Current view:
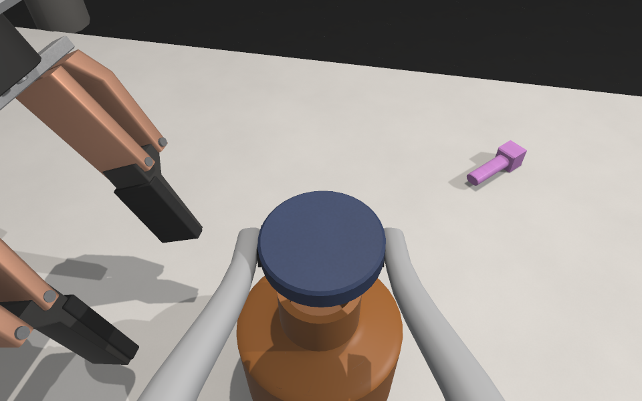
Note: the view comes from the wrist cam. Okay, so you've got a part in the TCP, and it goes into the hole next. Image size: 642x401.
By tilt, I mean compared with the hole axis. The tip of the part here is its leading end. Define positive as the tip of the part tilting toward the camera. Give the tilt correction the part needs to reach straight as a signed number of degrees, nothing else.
4

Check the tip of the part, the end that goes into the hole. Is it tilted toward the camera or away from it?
Away from it

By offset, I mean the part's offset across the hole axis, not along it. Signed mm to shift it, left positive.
1.5 mm

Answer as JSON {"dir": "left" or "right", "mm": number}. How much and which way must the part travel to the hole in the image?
{"dir": "left", "mm": 1.5}

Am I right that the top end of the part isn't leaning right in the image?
Yes

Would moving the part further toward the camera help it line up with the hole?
No

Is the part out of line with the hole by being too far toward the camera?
Yes

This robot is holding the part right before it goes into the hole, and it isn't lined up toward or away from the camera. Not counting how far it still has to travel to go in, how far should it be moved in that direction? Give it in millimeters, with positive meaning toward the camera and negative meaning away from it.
-15.3 mm
